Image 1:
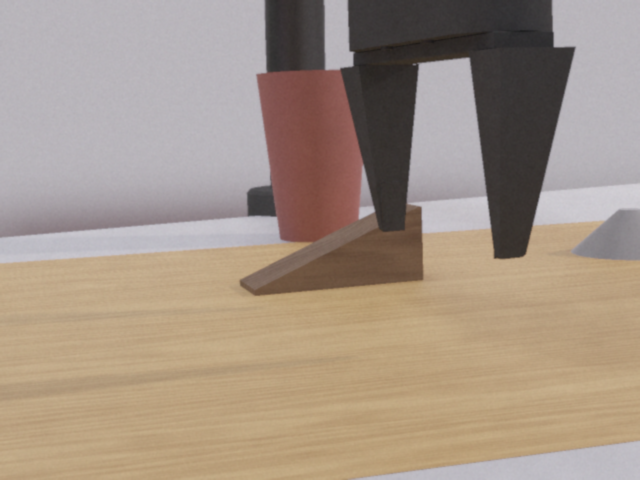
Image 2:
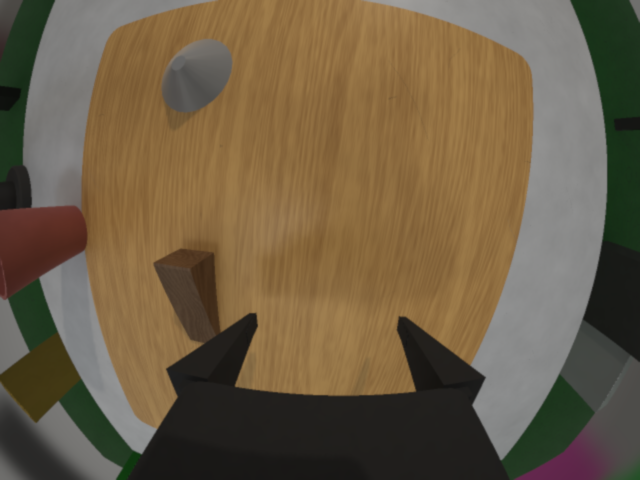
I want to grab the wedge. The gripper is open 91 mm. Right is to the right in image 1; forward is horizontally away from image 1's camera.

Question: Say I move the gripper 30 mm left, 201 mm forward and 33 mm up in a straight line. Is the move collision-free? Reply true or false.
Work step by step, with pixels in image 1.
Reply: Path of the gripper's tip: [444, 242] to [350, 143]
Height above the table: 32 mm to 65 mm
After 181 mm, a finger hits the cup at [333, 69].
Answer: false
